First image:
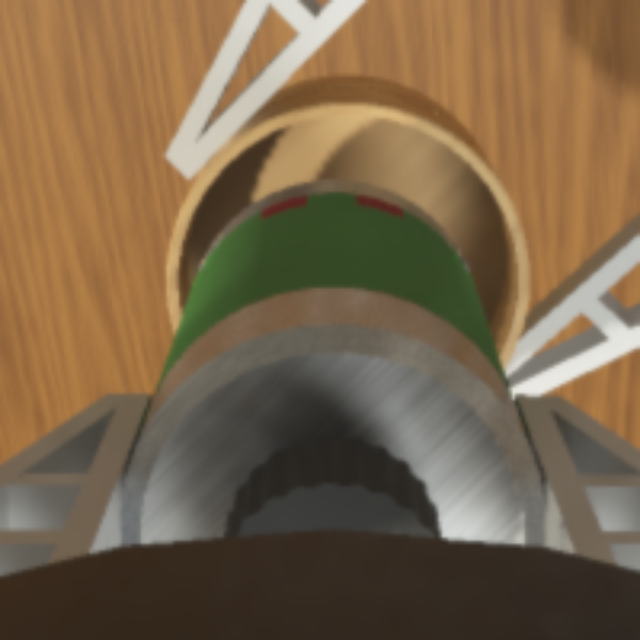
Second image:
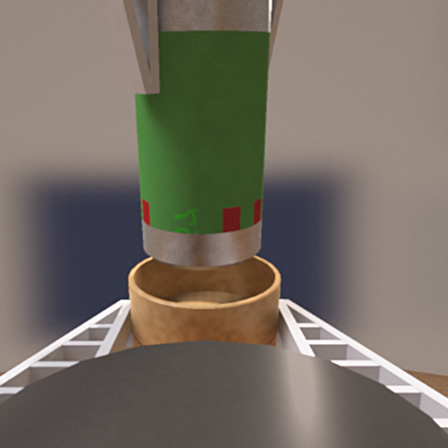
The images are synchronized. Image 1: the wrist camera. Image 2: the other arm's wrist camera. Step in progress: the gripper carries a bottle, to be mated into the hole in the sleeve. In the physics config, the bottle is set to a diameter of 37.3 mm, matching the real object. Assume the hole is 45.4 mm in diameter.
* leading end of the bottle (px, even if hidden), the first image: (334, 319)
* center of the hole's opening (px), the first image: (348, 285)
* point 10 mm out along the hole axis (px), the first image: (348, 302)
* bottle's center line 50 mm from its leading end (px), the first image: (333, 438)
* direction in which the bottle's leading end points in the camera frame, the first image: [-0.01, -0.27, 0.96]
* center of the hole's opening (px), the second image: (204, 273)
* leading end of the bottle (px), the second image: (202, 250)
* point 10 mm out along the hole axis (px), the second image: (204, 244)
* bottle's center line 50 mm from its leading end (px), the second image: (201, 82)
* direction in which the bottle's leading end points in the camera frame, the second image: [0.01, 0.91, 0.42]
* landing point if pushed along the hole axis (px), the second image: (202, 269)
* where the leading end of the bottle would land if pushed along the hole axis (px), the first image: (334, 307)
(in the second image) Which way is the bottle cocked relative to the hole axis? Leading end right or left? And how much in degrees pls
0°
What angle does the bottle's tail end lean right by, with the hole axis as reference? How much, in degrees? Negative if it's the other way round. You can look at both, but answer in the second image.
0
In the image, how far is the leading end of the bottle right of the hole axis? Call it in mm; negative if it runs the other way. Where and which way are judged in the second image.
-1
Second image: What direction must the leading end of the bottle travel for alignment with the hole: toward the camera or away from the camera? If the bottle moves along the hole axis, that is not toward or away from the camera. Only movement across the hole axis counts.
toward
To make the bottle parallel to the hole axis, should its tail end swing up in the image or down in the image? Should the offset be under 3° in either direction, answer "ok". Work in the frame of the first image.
ok
